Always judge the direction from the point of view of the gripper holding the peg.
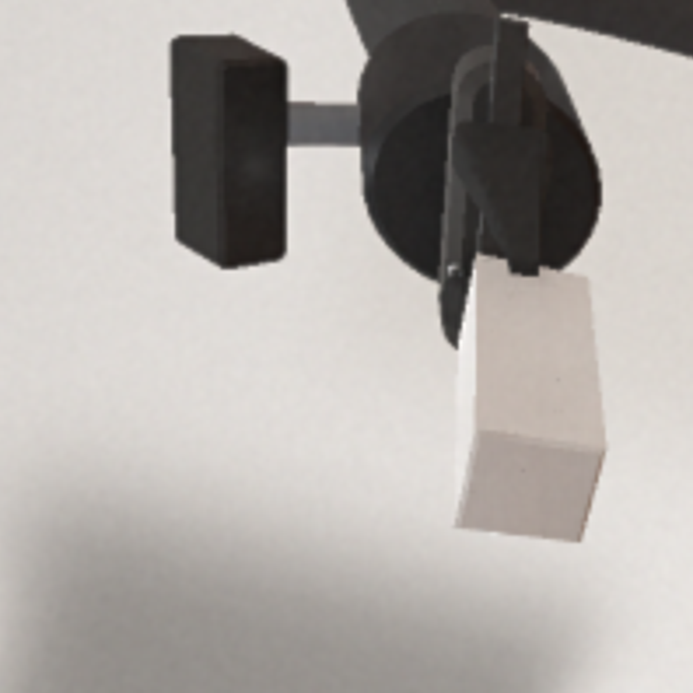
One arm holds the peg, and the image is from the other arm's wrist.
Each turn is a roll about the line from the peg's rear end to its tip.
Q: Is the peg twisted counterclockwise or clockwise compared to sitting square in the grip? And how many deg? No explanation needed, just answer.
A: 5° counterclockwise

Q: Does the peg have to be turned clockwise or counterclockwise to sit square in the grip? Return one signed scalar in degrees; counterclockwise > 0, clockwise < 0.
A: -5
